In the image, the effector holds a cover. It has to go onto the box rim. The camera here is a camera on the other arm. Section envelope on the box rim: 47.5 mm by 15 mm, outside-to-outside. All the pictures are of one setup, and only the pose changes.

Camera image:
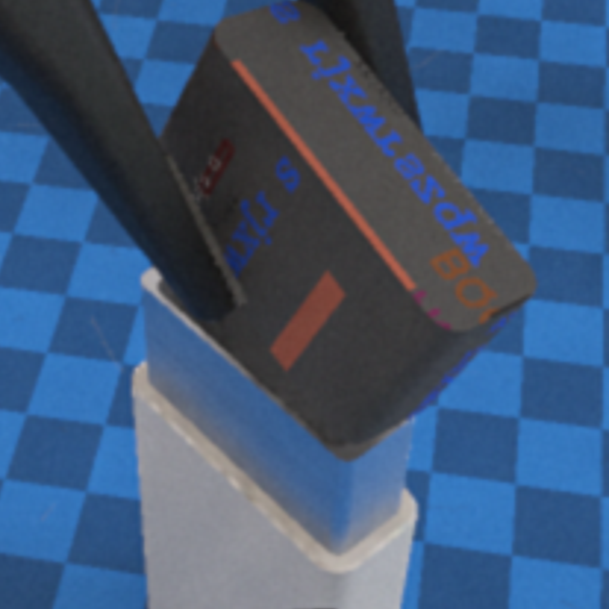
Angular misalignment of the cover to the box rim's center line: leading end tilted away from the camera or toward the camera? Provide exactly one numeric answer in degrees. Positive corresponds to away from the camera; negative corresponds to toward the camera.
+5

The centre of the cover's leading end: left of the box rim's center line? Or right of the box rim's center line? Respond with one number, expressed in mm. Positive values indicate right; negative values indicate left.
+1

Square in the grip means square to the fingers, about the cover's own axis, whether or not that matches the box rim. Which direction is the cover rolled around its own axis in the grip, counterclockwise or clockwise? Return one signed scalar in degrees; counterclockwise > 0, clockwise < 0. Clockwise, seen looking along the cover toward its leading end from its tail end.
-6

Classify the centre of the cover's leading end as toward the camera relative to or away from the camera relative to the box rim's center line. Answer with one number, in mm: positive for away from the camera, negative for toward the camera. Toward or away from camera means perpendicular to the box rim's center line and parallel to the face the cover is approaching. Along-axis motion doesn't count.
-3
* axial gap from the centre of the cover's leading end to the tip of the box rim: 17 mm

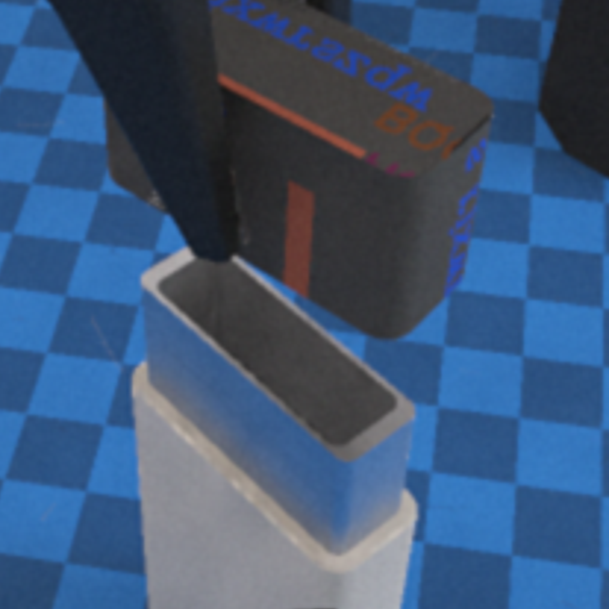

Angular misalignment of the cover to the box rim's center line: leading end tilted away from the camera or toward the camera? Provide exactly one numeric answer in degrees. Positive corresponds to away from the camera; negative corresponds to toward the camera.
-1

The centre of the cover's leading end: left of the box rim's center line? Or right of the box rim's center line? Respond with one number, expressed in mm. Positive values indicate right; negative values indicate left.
0

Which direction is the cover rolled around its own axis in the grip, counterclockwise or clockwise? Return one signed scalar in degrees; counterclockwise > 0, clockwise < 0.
-7

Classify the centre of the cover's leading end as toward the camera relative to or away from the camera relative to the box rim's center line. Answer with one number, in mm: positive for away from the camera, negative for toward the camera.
0
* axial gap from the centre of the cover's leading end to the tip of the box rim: 26 mm

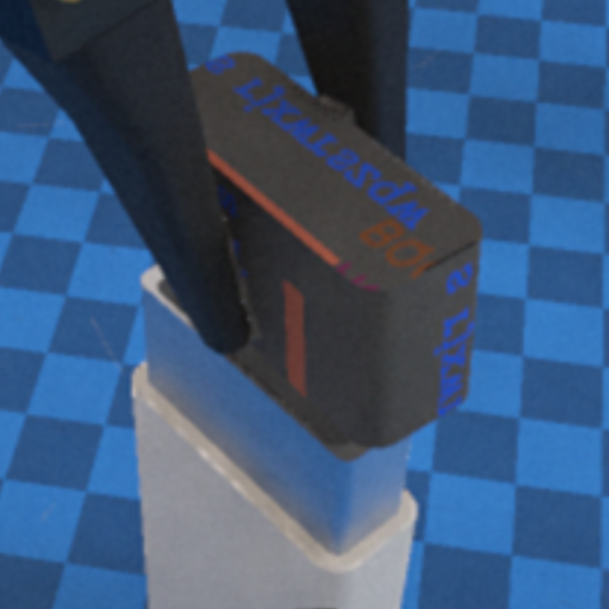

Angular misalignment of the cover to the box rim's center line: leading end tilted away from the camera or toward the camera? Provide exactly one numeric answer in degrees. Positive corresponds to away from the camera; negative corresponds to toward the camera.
-4

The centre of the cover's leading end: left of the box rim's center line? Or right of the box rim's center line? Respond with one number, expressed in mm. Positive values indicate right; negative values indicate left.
+5

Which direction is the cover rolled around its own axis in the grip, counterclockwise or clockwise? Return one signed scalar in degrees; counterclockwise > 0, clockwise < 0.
-5

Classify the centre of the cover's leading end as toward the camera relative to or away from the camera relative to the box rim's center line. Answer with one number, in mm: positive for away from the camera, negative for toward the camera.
-6
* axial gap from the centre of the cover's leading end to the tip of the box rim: 12 mm

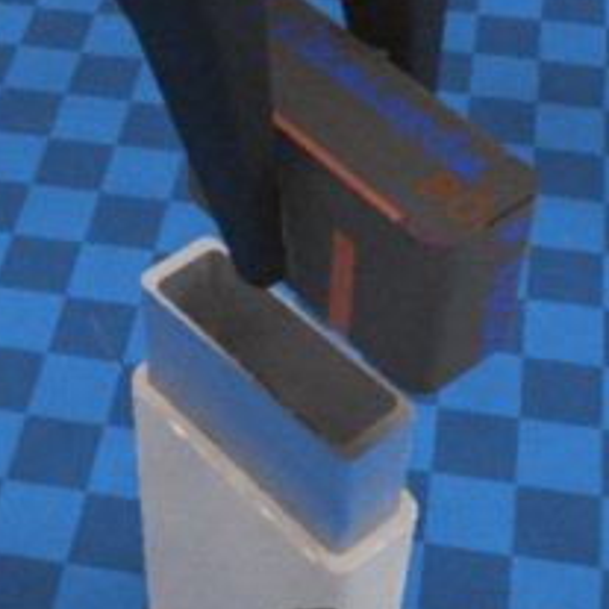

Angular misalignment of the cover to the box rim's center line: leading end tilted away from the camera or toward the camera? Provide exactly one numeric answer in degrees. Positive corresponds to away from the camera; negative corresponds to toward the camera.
+1

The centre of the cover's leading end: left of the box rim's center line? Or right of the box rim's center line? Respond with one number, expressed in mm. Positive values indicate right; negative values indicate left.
+9

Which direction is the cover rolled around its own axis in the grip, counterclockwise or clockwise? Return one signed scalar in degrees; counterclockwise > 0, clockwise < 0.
-3

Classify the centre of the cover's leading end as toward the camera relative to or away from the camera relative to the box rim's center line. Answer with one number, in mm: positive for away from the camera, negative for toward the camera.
+1
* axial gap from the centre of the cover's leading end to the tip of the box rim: 18 mm

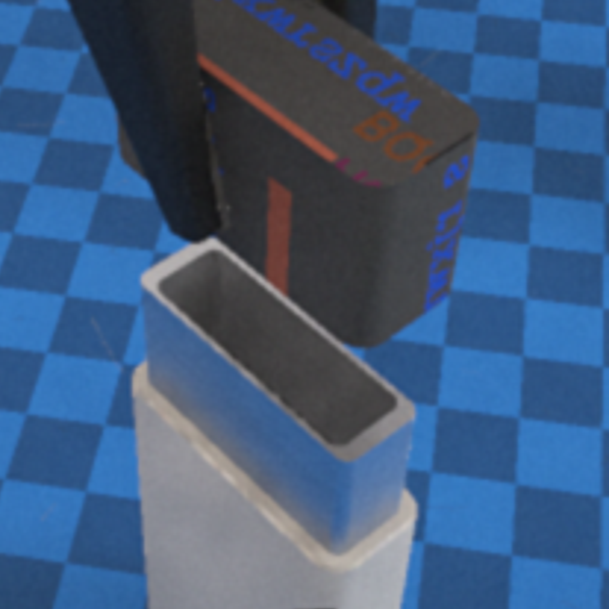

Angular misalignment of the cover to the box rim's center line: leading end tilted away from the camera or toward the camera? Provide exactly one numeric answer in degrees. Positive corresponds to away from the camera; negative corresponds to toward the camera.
0

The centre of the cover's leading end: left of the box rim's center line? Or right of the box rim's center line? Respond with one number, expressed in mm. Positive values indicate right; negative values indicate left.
0

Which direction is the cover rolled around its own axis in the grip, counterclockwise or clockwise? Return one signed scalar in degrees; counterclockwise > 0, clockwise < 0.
0

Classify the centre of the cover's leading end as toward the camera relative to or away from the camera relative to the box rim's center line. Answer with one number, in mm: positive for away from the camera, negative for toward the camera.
0
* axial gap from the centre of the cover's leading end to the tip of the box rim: 27 mm

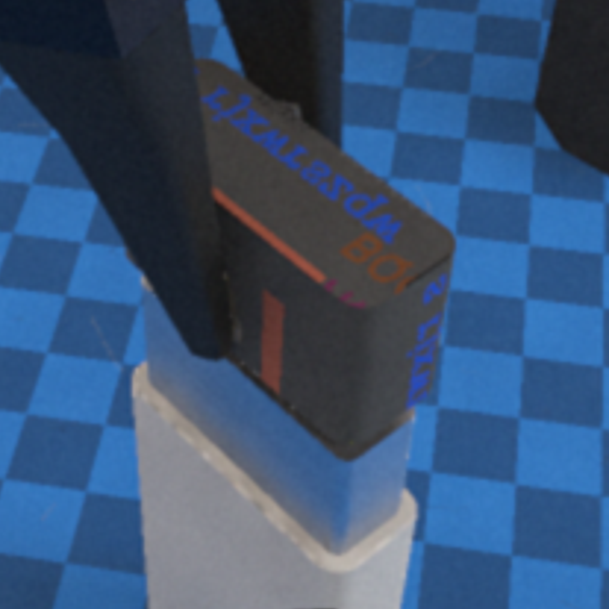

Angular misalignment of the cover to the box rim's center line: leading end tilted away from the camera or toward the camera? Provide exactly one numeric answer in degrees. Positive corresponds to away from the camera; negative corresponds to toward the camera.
0

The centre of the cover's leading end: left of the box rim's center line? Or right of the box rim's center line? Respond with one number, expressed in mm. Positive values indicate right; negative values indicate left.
0

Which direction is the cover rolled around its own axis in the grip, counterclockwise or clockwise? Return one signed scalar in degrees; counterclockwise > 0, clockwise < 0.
-17

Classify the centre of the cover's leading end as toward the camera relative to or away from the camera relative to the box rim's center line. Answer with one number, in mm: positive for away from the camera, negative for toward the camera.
0
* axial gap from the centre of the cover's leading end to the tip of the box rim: 6 mm

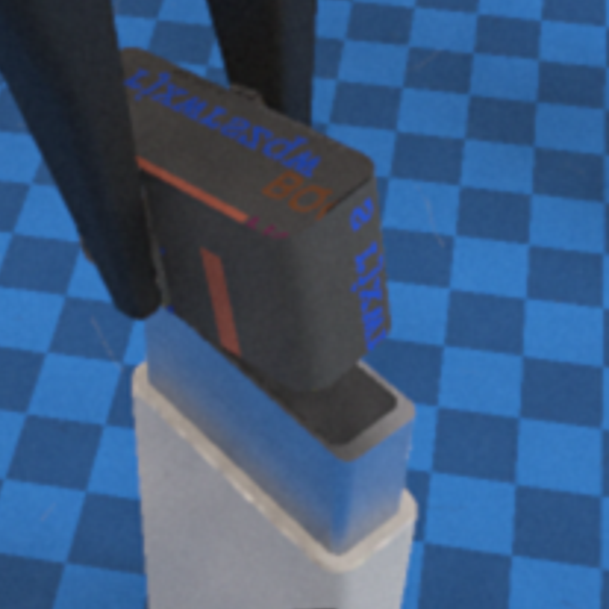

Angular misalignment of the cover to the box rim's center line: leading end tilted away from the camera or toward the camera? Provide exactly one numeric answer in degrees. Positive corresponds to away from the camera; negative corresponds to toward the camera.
-5

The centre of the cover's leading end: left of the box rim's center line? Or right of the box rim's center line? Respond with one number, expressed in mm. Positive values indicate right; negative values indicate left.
-7

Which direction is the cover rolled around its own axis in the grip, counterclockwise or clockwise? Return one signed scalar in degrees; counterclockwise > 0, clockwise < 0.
+3

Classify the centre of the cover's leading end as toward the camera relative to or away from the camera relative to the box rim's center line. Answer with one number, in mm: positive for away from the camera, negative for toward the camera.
+4
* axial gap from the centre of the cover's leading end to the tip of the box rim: 8 mm
